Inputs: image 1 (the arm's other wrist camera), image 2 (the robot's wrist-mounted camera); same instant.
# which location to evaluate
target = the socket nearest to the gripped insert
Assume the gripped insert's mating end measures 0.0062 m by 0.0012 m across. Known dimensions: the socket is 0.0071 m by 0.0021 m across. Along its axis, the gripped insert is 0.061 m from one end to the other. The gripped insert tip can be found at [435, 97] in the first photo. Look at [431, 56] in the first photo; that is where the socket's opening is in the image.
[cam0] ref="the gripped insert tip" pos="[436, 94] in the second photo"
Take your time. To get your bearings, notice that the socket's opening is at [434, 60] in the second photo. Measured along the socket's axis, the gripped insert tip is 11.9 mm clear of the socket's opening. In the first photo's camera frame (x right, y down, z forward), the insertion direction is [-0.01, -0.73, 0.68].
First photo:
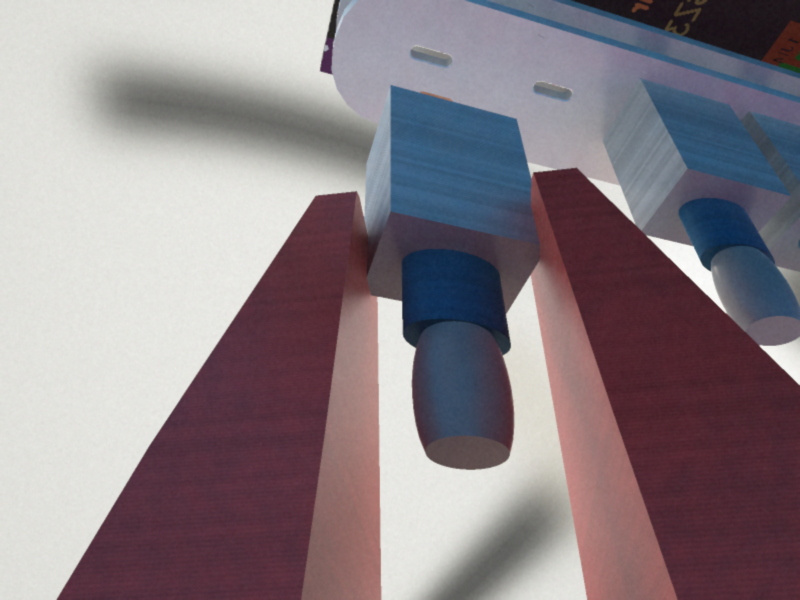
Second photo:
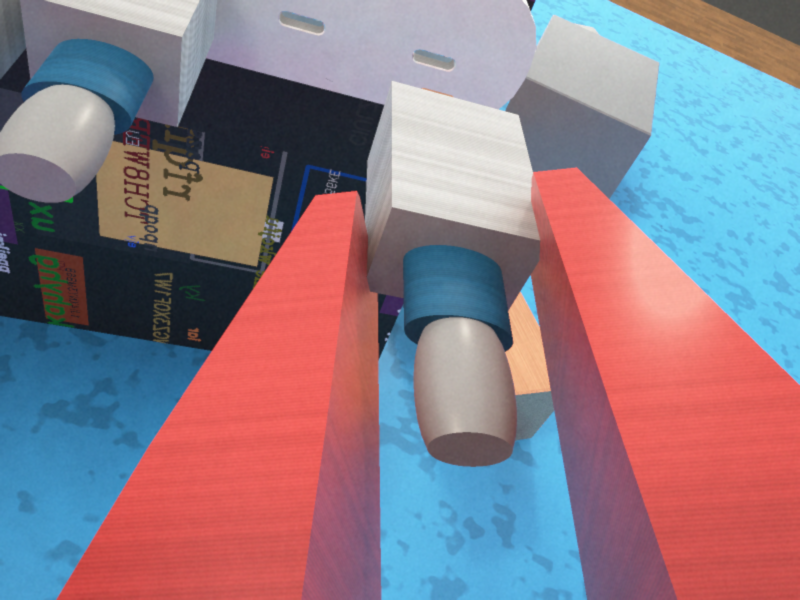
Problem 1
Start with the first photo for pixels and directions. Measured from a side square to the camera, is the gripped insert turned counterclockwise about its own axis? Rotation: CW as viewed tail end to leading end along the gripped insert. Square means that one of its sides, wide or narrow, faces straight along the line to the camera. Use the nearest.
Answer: No
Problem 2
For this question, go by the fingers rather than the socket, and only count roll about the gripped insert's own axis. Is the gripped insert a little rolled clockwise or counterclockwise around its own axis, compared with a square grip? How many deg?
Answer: Clockwise, 24°
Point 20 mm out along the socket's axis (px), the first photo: [437, 123]
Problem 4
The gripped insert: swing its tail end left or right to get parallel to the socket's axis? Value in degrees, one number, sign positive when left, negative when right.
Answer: 0
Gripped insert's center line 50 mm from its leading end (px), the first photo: [459, 358]
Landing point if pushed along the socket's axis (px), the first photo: [432, 60]
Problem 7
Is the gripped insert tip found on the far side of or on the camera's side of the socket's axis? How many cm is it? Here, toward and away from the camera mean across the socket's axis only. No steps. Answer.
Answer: Far side, 0.06 cm
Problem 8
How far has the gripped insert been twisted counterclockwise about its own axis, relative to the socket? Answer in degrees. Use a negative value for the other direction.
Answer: 0
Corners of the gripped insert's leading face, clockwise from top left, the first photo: [420, 90], [452, 99], [450, 105], [418, 96]
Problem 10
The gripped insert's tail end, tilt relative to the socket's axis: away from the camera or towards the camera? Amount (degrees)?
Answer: 0°
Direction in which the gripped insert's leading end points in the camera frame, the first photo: [-0.01, -0.73, 0.68]
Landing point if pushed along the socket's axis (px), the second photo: [433, 57]
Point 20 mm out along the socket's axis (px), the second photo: [440, 127]
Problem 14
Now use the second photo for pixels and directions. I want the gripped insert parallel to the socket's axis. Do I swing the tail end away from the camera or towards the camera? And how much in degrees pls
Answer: 0°
